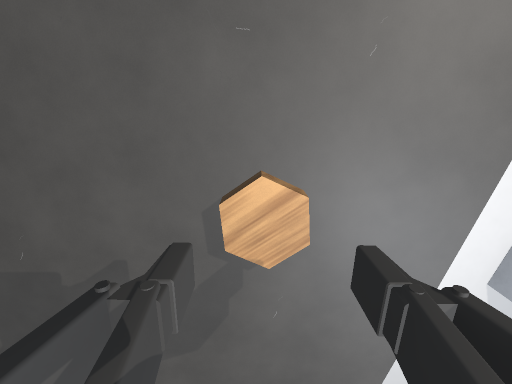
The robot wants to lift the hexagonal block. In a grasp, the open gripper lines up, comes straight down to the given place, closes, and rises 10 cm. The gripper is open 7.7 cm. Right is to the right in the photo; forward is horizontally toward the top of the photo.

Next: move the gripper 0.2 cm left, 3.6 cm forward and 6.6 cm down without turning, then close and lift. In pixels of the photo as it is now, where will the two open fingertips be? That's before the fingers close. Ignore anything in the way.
(210, 166) and (320, 168)

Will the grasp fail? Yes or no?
Yes

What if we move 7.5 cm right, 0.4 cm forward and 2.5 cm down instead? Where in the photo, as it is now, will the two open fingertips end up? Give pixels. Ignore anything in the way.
(333, 234) and (466, 236)

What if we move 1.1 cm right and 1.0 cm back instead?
(217, 282) and (373, 284)

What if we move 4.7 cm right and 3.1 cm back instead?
(289, 317) and (437, 318)

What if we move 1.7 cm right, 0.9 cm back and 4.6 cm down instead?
(236, 237) and (350, 239)

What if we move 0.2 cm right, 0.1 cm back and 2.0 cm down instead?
(206, 245) and (342, 247)

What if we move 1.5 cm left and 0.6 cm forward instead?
(161, 254) and (323, 256)

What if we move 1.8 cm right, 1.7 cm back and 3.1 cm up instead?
(224, 349) and (424, 351)

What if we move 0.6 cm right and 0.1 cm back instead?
(205, 266) and (364, 268)
